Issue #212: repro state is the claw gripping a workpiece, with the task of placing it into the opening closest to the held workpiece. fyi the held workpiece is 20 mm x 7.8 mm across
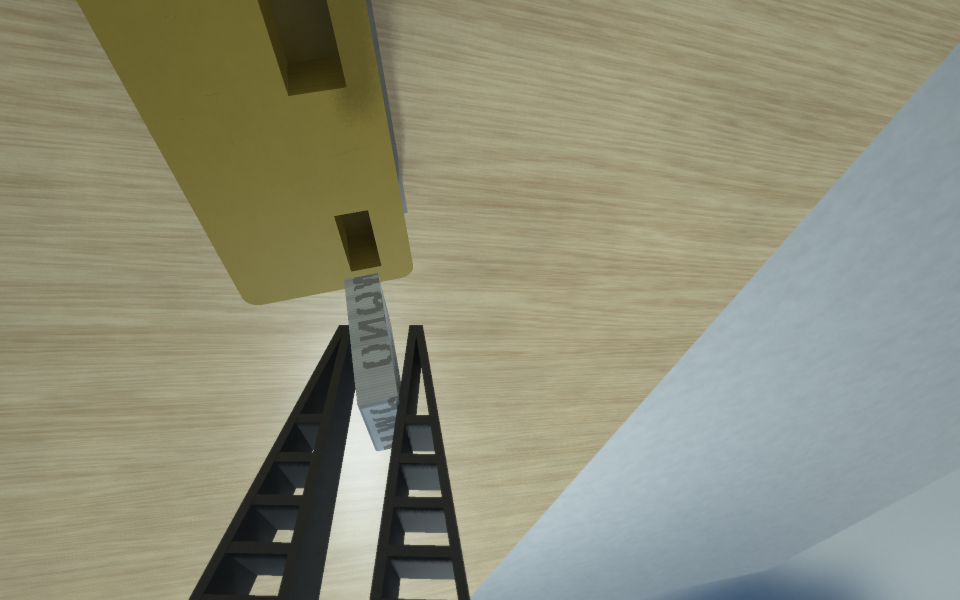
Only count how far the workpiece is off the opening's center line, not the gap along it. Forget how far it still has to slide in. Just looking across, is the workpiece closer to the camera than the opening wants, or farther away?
closer

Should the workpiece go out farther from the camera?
Yes
